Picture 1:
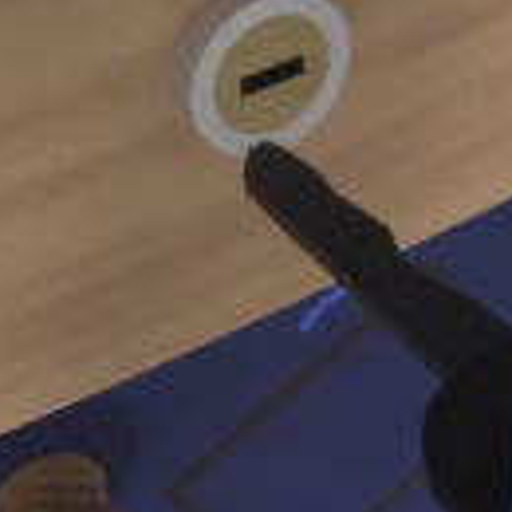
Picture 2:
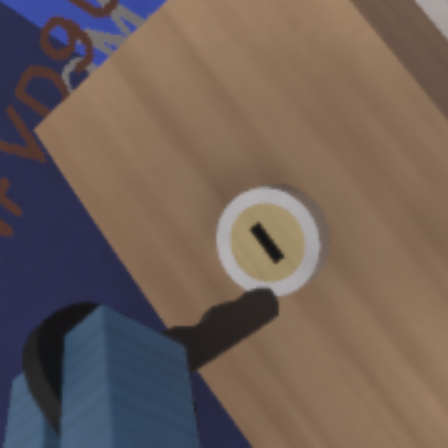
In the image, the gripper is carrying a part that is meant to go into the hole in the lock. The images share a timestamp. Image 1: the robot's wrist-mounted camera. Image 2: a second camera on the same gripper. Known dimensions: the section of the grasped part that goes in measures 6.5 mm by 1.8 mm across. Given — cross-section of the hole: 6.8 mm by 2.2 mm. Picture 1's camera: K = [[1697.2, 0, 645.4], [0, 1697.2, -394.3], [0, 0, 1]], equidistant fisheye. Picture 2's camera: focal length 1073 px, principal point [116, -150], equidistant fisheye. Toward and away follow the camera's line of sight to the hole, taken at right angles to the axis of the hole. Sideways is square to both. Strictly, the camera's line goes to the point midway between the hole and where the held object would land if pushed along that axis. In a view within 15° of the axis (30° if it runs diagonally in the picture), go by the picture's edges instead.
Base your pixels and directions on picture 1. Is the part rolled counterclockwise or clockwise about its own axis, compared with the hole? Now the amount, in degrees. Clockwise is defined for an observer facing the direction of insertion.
counterclockwise, 3 degrees
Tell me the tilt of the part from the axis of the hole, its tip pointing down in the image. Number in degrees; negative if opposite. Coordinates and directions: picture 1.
-1
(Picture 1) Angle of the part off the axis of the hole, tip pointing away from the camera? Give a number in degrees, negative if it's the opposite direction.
1
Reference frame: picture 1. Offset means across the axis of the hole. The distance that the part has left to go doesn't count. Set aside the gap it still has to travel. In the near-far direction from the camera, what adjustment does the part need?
Move it farther from the camera.
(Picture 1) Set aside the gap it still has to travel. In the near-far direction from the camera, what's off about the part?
It's too near the camera.
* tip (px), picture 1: [258, 152]
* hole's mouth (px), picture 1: [272, 75]
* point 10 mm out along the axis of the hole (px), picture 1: [334, 127]
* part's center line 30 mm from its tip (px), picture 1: [473, 349]
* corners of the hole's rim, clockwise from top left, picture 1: [239, 78], [303, 53], [304, 72], [241, 97]
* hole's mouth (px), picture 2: [267, 242]
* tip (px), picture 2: [269, 295]
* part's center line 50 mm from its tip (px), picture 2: [73, 409]
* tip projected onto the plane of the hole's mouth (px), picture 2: [294, 281]
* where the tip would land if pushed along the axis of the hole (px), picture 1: [203, 101]
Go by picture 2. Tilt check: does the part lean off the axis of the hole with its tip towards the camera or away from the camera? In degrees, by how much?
0 degrees
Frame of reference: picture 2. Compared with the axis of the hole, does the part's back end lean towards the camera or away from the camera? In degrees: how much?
0 degrees
